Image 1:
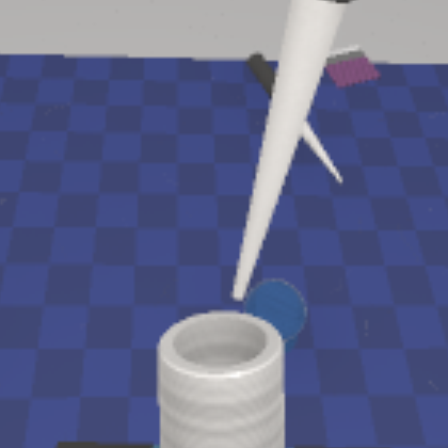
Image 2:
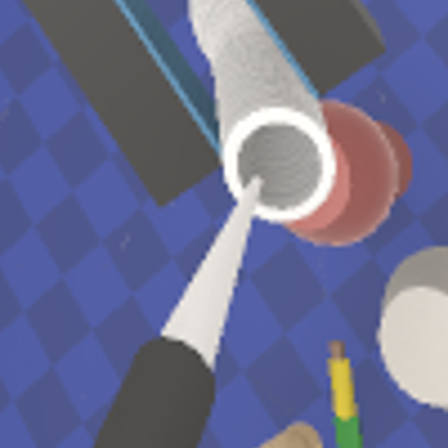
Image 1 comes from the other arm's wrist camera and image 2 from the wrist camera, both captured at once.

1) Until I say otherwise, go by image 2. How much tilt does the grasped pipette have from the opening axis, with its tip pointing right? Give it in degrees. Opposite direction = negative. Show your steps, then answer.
Tip at [257, 180]
50 mm back along its center line: [161, 409]
If it were straight, that would be at [288, 385]
The difference has a component of 130.6 px left
At about 8.67 px/mm, that's 130.6 / 8.67 = 15.1 mm
Its tail end leans asin(15.1 / 50) = 18° that way, so its tip points right
Answer: 18
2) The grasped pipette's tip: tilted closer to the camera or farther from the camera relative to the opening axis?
Closer
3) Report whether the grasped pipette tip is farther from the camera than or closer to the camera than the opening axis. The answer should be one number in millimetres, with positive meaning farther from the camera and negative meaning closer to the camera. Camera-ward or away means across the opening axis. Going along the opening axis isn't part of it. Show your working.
Image 2: tip at [257, 180], opening at [279, 166]
Image 1: tip at [237, 296], opening at [220, 340]
Let g be the gap along the axis, d the offset away from image 2's camera, and s the offset to the right in image 2
s ≈ -3.8 mm
In image 2 it looks 1.5 mm out along the axis: 0.41 g + 0.91 d + 0.02 s = 1.5
In image 1 it looks 5.2 mm out along the axis: 0.9 g + 0.38 d + 0.22 s = 5.2
Solving: g = 7.4 mm, d = -1.6 mm
Answer: -1.6
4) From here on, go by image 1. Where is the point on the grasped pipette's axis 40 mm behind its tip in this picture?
[313, 18]
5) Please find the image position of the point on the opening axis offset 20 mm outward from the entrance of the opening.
[217, 193]
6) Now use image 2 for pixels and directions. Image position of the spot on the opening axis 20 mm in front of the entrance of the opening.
[291, 229]
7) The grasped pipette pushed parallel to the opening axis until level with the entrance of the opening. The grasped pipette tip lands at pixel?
[253, 159]
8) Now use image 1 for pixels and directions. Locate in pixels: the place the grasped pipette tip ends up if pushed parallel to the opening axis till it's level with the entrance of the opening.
[238, 352]
